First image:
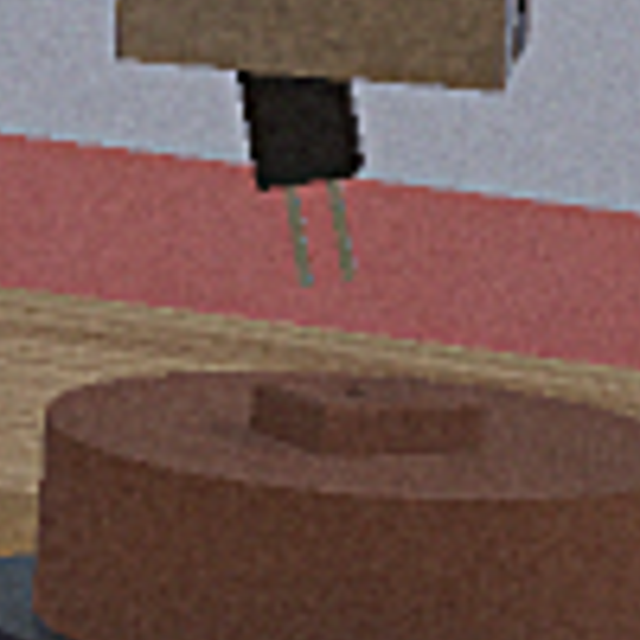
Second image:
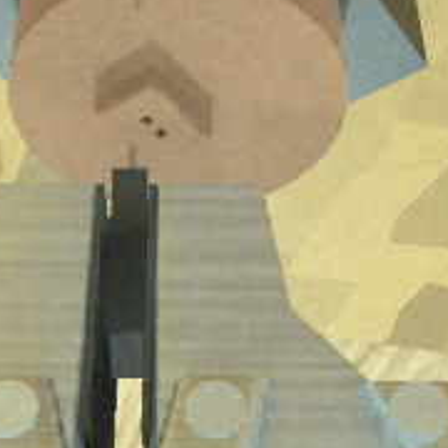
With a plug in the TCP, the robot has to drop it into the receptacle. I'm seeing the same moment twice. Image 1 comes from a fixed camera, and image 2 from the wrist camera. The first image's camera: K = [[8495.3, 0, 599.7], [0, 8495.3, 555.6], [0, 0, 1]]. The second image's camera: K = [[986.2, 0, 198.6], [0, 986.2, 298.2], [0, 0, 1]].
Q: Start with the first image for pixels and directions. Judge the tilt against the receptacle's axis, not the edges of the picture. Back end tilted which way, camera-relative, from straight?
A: Away from the camera.
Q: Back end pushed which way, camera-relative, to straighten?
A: Toward the camera.
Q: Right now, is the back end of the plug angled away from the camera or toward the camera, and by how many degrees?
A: Away from the camera, 3 degrees
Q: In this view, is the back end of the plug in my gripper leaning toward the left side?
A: Yes
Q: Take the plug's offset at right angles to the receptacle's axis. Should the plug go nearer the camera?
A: No
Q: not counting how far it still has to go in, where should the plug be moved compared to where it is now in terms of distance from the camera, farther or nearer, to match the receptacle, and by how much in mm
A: farther, 2 mm
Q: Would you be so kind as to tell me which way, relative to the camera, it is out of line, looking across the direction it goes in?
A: Toward the camera
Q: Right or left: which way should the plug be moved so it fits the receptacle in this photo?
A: right
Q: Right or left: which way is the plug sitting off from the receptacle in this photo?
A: left
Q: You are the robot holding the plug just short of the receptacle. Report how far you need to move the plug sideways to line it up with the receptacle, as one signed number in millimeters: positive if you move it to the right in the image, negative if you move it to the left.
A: +3 mm
